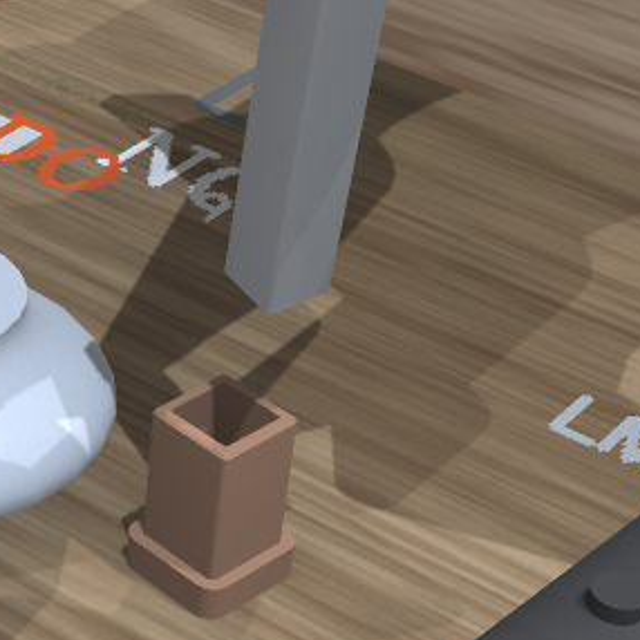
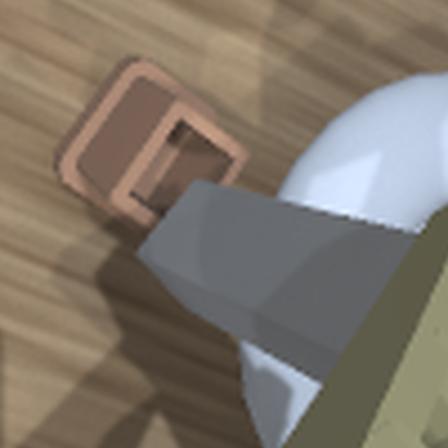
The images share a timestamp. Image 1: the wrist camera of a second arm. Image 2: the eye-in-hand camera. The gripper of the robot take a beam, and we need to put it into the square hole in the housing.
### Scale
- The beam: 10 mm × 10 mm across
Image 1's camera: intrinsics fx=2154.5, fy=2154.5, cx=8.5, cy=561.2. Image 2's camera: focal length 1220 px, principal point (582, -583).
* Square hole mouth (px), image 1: (225, 414)
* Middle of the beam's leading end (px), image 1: (276, 279)
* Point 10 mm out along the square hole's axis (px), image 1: (232, 352)
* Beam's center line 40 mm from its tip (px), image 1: (323, 15)
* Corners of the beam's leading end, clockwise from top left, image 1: (222, 270), (284, 244), (331, 289), (268, 316)
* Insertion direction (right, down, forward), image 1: [-0.03, 0.77, 0.64]
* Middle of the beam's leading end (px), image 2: (194, 243)
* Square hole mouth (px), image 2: (183, 176)
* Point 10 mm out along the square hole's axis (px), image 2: (205, 194)
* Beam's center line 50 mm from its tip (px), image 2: (340, 301)
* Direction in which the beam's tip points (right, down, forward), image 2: [-0.51, 0.41, 0.76]
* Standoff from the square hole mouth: 20 mm
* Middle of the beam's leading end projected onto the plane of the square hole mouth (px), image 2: (148, 202)
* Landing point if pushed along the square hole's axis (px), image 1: (260, 408)

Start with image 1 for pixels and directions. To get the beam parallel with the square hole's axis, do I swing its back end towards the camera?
No

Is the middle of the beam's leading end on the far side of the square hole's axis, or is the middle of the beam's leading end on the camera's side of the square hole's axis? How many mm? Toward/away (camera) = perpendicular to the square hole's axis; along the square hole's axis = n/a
Far side, 2 mm

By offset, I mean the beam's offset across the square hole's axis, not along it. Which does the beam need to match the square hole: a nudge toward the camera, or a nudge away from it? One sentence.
It needs a nudge toward the camera.

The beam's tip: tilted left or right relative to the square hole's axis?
Left

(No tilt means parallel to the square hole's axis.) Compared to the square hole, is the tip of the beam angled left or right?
Left.

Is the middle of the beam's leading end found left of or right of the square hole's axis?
Right

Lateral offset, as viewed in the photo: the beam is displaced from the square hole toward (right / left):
Right

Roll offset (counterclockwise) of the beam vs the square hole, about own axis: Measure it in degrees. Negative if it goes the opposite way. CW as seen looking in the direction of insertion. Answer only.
-8.9

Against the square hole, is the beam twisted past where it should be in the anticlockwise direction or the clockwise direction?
clockwise
